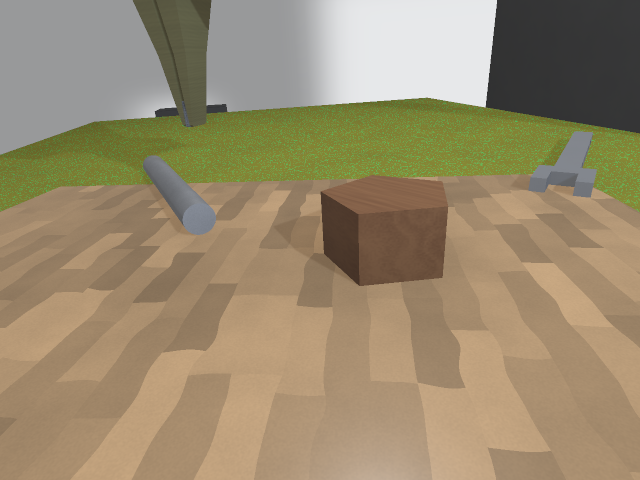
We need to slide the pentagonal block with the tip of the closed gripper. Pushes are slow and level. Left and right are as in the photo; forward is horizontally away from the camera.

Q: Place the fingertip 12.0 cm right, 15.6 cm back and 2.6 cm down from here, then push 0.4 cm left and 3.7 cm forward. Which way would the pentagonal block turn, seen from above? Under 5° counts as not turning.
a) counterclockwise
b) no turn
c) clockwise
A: b
